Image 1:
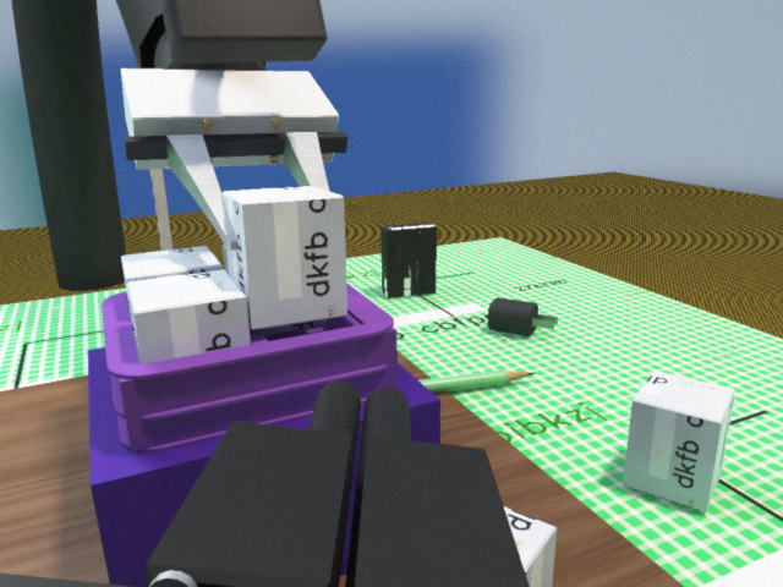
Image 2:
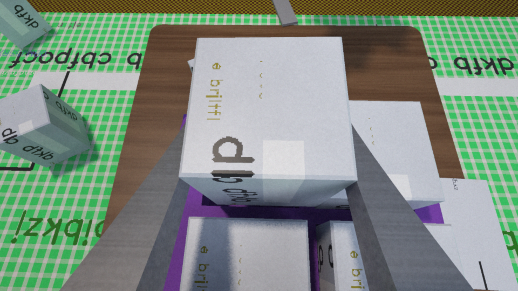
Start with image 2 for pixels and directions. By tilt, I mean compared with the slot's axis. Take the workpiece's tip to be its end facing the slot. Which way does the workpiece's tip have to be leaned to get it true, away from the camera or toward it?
Toward

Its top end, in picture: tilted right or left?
left

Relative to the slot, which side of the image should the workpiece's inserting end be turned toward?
Left

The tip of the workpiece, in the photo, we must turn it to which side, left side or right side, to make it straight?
left

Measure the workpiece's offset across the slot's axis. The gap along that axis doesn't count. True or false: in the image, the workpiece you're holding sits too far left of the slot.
False
